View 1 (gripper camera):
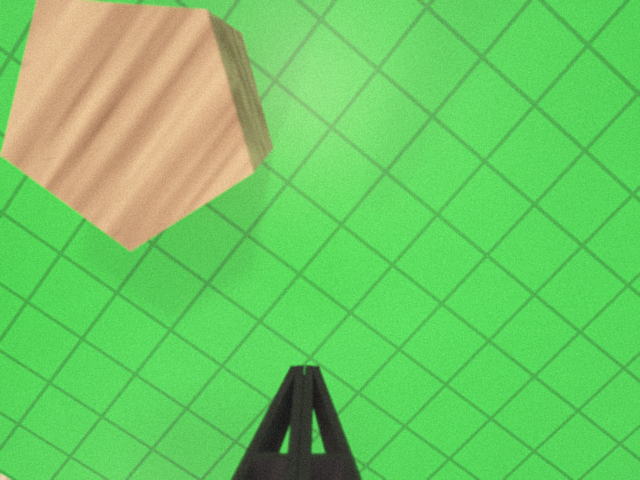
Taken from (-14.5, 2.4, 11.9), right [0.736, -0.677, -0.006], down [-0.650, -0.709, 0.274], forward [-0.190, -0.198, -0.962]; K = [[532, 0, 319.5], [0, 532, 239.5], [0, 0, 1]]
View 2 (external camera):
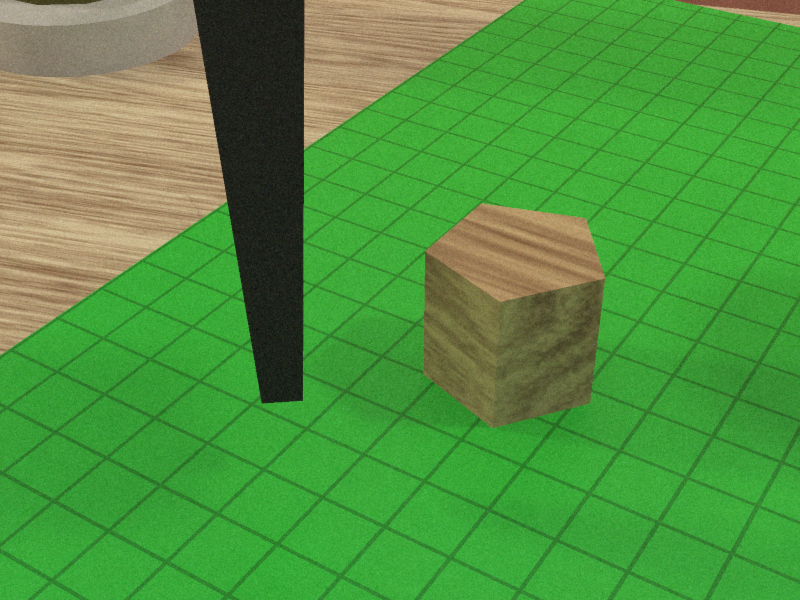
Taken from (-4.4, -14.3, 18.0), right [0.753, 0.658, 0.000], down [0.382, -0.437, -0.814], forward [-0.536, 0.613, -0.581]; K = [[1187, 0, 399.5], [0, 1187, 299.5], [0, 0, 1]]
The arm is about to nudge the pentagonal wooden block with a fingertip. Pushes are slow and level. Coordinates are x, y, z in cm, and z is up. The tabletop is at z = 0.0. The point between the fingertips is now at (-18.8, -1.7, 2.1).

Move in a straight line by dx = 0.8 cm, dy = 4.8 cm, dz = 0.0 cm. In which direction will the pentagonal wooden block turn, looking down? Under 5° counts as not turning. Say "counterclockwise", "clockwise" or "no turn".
clockwise
